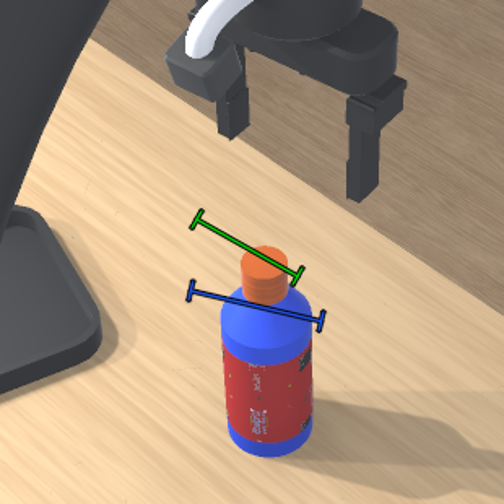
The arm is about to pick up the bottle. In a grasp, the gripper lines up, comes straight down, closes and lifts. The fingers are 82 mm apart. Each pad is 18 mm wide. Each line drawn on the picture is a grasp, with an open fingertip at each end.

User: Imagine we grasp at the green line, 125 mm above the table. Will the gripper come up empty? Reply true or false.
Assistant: true
